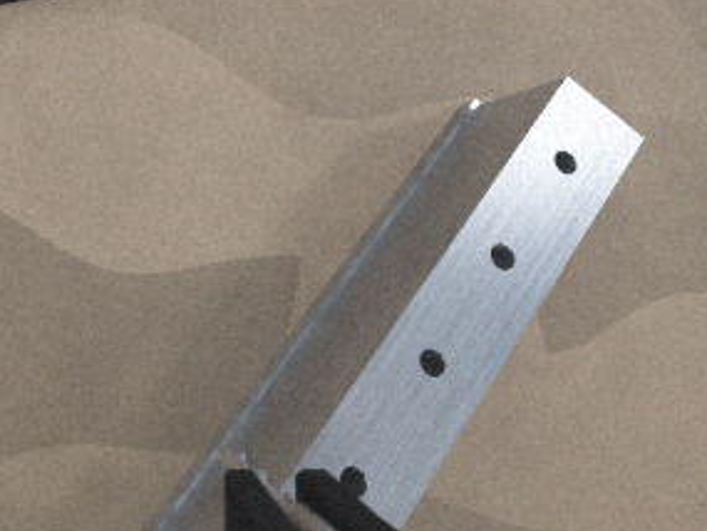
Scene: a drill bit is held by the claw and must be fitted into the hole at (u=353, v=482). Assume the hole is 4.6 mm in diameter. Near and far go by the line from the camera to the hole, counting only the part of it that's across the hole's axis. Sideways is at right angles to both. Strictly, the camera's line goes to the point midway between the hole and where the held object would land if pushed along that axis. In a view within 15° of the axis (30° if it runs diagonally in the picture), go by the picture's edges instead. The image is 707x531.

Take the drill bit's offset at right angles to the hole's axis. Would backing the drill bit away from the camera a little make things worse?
No

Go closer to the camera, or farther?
Farther.

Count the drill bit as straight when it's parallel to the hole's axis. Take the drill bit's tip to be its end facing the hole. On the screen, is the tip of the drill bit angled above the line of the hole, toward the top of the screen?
Yes

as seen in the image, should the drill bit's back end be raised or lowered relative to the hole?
it should be raised.

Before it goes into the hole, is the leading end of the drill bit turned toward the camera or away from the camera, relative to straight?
away

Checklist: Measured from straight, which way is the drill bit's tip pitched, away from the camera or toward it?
The tip is pitched 10° away from the camera.

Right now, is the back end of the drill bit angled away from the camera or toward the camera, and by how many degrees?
Toward the camera, 10 degrees
